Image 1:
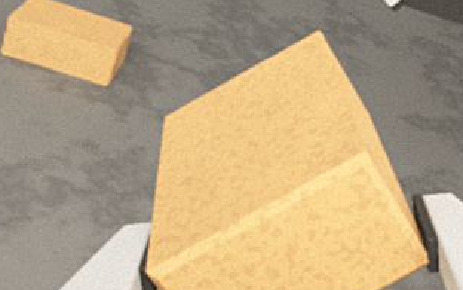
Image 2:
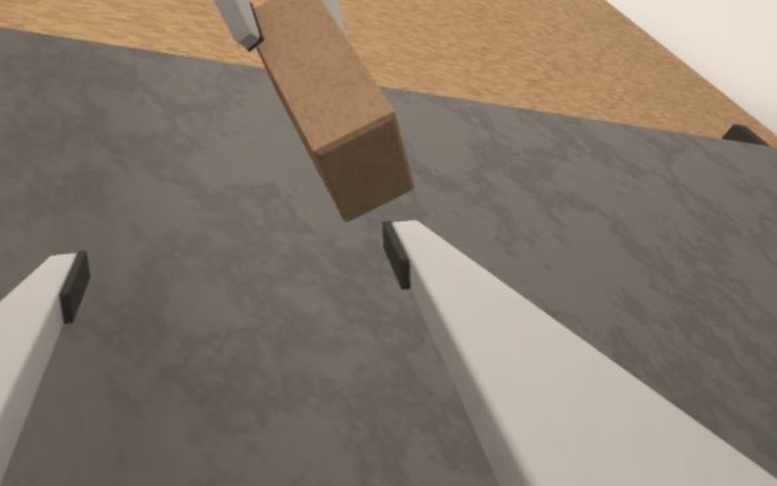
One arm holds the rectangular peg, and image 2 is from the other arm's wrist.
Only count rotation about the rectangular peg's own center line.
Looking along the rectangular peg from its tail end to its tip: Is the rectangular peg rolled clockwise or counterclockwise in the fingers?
counterclockwise

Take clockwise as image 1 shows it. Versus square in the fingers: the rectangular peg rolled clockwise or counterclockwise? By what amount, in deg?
counterclockwise, 24°

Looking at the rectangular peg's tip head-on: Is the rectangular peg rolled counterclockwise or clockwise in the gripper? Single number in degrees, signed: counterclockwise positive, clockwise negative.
-24

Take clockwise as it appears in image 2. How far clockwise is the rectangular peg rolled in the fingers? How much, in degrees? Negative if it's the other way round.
24
